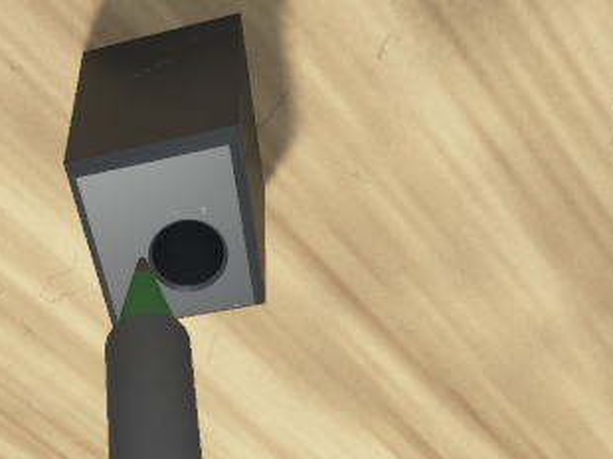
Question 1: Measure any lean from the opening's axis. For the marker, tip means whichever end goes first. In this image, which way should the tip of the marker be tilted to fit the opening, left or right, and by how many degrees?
Right, 6 degrees

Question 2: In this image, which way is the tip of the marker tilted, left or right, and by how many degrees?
Left, 6 degrees

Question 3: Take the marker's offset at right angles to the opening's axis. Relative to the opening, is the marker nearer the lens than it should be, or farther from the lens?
Nearer

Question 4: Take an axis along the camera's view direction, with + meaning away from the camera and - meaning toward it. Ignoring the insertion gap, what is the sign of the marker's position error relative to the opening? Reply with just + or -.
-

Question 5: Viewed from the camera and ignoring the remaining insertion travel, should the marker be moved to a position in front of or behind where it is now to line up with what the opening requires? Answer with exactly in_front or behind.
behind

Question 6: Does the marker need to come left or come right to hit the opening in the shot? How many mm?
Right, 7 mm

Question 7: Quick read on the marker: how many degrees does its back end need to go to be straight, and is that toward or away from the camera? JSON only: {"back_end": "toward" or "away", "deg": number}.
{"back_end": "toward", "deg": 2}

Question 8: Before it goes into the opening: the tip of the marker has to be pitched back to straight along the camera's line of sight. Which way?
Away from the lens
